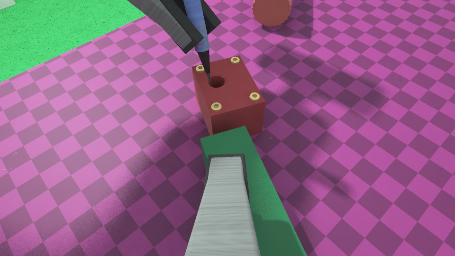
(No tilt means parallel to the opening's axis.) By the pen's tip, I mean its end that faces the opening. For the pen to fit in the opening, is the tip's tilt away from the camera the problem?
No

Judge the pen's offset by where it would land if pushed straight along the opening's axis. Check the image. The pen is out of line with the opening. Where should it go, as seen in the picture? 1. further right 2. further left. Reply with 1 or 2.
1

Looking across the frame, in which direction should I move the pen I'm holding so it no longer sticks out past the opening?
To the right.

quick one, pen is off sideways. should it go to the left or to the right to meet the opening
to the right

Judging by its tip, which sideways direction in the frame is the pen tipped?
Right

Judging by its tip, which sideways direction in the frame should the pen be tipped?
Left
